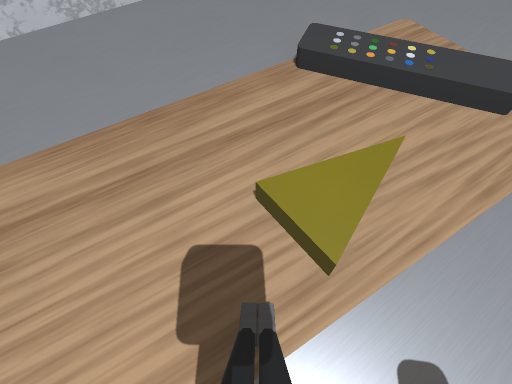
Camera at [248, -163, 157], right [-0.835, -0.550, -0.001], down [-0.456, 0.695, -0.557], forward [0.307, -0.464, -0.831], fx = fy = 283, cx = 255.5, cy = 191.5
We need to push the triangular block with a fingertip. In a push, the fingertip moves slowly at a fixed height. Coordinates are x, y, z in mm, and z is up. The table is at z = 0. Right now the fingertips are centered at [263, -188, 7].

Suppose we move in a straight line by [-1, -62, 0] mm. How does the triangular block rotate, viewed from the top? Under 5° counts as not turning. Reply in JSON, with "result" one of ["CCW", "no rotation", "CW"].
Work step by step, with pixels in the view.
The push goes from [257, 309] to [315, 218].
In the view, it goes mostly up.
The center of mass is at [332, 196].
The push's line passes through the center of mass.
Pushing up, through the center of mass, slides it with almost no turn.
Answer: {"result": "no rotation"}

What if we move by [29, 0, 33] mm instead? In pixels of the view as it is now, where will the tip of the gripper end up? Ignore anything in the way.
[201, 254]

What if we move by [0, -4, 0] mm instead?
[261, 303]
